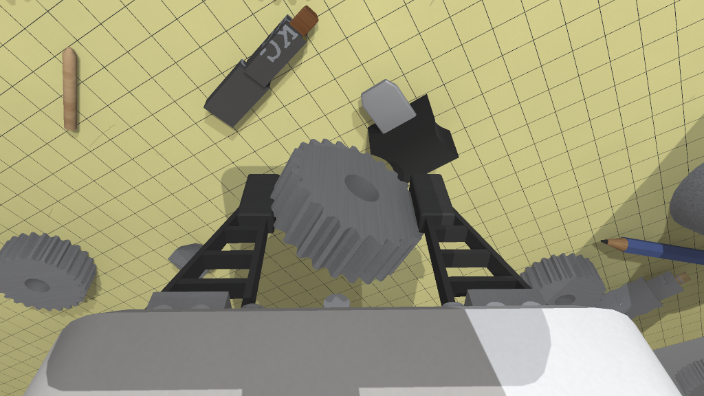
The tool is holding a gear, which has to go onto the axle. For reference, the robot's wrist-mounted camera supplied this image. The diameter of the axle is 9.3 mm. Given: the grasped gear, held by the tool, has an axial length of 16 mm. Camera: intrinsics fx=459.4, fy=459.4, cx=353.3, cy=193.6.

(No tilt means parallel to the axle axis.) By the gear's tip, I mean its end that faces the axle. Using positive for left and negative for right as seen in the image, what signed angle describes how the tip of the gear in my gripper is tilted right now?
27.7°

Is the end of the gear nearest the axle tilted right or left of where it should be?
left

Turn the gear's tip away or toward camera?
toward

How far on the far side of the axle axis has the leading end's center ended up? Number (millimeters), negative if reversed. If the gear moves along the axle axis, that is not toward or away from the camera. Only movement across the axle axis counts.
0.3

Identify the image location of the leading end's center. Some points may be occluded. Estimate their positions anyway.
[336, 225]

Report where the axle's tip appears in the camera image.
[336, 303]

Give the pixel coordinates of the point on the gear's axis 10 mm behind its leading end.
[351, 202]

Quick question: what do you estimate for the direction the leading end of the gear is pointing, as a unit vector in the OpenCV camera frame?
[-0.48, 0.72, 0.51]

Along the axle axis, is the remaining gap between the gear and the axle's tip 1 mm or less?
No

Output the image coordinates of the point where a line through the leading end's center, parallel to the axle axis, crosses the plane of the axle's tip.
[337, 302]
